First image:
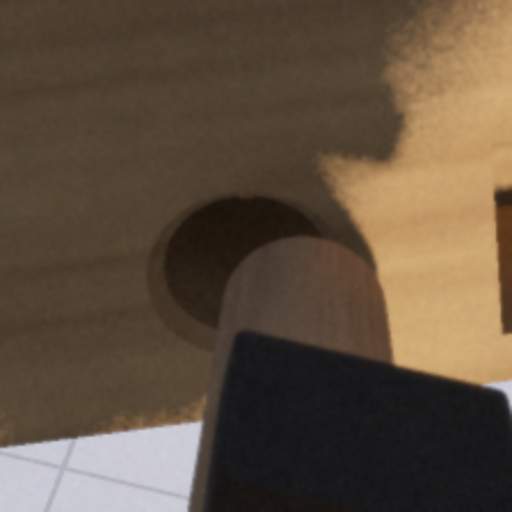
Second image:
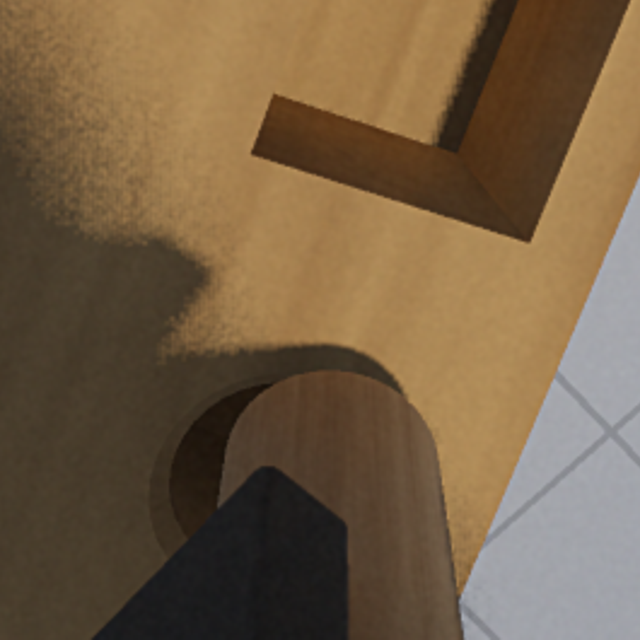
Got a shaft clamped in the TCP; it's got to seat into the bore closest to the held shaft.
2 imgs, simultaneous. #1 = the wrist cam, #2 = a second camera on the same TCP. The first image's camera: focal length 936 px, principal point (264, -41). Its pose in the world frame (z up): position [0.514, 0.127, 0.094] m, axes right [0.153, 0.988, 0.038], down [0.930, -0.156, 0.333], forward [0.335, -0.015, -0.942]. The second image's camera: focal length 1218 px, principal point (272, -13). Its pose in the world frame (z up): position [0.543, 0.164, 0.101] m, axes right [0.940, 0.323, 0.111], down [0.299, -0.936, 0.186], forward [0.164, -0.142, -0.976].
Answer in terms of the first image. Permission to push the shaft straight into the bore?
Not yet. Tilt the shaft's tail end 4.6 degrees right and 8.1 degrees away from the camera, pivoting on its leading end. Shift the shaft 4.7 mm left and 1.3 mm toward the camera. Then slide it straight in.
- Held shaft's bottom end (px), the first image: (304, 312)
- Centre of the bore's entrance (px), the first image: (246, 276)
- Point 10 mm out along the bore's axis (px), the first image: (249, 360)
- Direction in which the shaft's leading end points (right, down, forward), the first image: [0.05, -0.20, 0.98]
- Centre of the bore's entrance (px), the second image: (277, 492)
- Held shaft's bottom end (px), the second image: (331, 468)
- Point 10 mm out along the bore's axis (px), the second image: (296, 589)
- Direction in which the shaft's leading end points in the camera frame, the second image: [0.05, -0.20, 0.98]
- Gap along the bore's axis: 3.5 mm
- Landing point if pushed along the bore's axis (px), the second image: (323, 439)
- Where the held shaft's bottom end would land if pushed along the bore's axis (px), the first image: (301, 285)

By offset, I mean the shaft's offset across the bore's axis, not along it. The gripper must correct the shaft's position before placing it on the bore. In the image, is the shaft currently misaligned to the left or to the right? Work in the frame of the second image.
To the right
